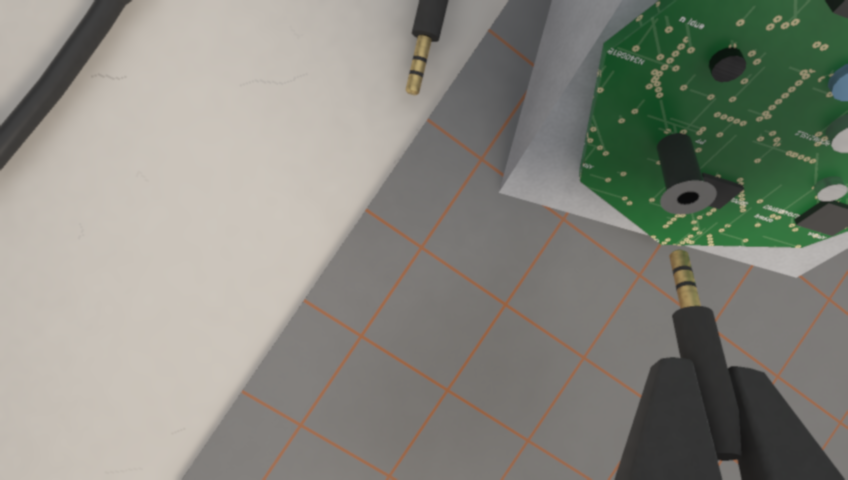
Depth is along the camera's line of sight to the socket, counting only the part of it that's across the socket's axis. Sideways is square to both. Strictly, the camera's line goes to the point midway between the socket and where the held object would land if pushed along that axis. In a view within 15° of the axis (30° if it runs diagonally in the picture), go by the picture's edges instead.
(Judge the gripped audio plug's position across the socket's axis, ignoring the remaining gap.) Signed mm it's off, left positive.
4.0 mm

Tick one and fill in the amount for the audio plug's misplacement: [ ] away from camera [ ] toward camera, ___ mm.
Away from camera, 6.8 mm
